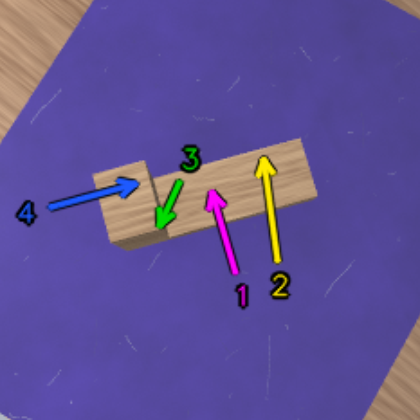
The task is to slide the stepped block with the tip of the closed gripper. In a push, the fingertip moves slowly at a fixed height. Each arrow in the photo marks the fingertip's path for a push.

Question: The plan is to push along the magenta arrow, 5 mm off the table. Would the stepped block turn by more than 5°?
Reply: Yes.
